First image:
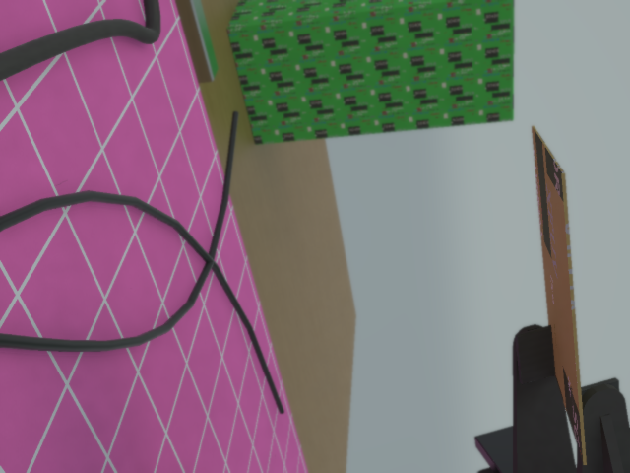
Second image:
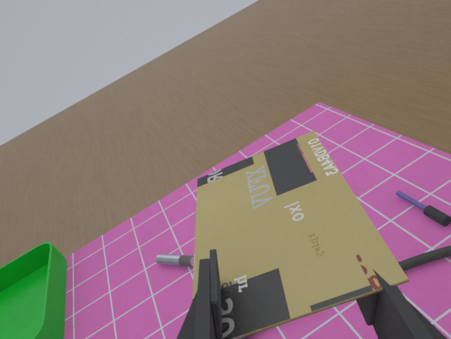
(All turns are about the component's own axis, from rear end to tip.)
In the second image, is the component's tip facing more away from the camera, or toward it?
away
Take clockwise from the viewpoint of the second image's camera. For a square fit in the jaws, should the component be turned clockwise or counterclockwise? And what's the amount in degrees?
clockwise, 19 deg
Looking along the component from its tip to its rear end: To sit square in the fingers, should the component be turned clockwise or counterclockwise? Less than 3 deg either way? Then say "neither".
counterclockwise
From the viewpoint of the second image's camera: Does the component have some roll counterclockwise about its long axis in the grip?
yes
